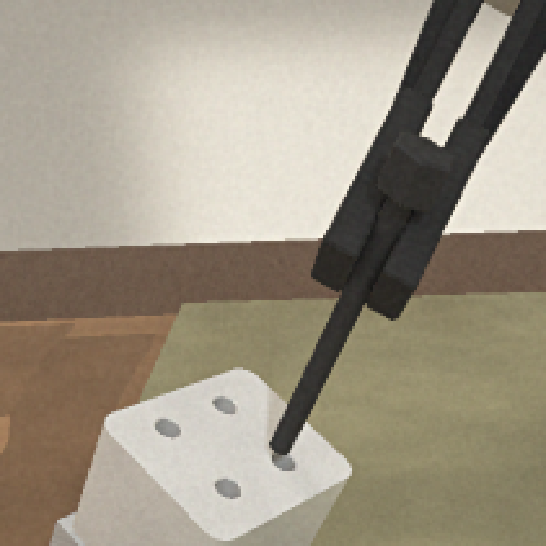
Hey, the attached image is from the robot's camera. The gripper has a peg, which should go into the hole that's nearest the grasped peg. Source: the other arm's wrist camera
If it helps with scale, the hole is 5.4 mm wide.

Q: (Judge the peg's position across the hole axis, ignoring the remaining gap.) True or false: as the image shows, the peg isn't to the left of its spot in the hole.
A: False
